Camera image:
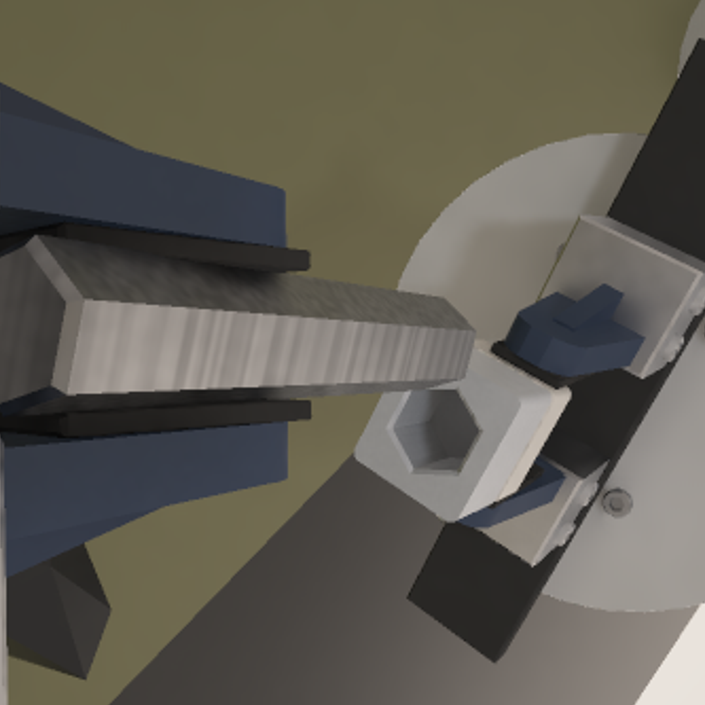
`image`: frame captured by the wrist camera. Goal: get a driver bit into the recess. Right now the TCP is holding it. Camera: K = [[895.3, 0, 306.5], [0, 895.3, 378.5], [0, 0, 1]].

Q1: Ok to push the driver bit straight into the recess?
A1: Not yet. Roll the driver bit 14° clockwise, as seen from its back end. Shift the driver bit 9.1 mm down in the image and 4.0 mm away from the camera. Then slide it straight in.
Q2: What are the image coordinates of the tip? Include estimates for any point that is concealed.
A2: (435, 344)
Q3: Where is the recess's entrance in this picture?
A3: (433, 429)
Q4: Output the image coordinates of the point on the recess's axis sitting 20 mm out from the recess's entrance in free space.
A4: (352, 448)
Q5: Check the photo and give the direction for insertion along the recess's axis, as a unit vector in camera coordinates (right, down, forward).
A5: [0.50, -0.03, 0.87]
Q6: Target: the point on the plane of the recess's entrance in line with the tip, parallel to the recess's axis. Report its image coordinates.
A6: (456, 344)
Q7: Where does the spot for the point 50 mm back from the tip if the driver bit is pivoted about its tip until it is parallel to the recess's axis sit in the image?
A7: (101, 345)
